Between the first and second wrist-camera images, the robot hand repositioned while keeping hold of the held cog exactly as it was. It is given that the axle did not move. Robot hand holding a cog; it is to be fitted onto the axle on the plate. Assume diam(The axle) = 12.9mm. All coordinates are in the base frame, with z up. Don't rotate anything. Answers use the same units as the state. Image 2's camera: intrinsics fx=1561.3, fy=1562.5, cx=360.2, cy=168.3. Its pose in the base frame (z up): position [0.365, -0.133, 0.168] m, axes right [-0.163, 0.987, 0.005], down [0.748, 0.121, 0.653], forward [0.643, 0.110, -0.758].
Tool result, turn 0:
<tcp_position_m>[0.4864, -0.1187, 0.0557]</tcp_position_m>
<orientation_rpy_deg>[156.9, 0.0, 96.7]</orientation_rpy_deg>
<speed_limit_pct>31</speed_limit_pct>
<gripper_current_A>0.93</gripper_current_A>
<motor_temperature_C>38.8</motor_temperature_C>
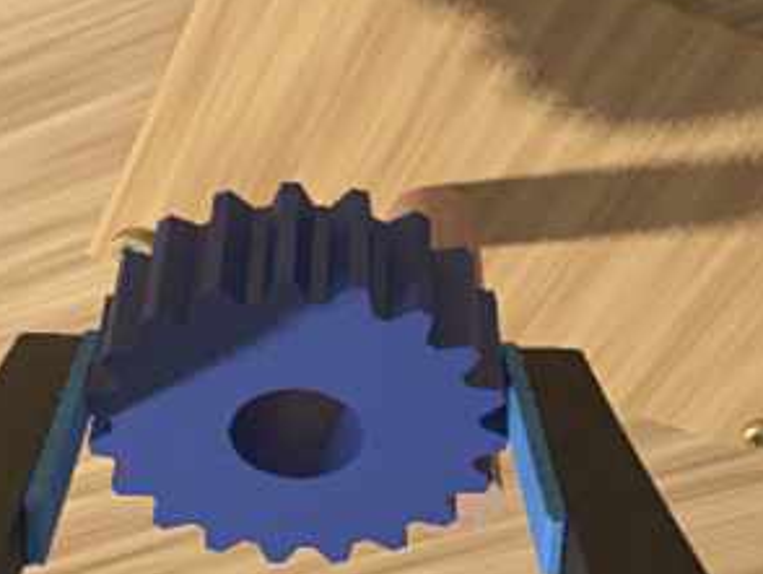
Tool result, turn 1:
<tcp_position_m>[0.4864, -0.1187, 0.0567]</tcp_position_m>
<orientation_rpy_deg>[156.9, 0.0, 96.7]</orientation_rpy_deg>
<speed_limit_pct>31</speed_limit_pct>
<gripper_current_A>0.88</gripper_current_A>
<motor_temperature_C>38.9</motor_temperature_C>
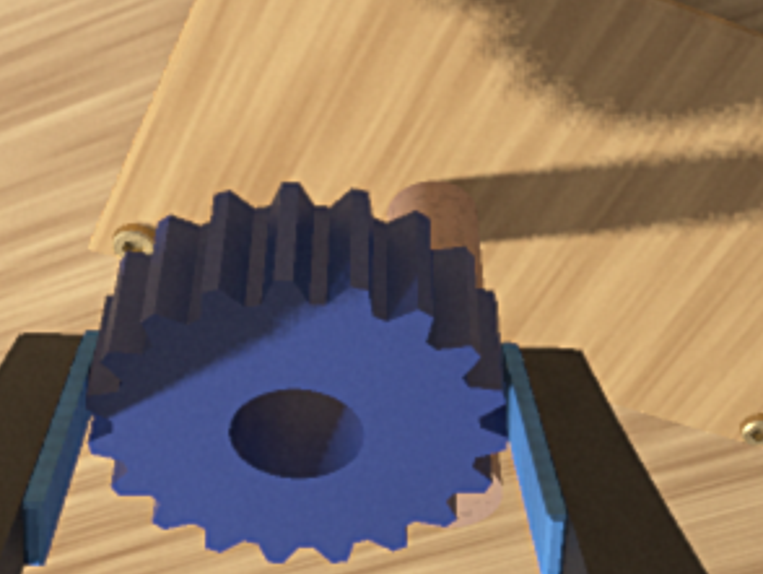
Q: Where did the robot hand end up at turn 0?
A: [0.4864, -0.1187, 0.0557]
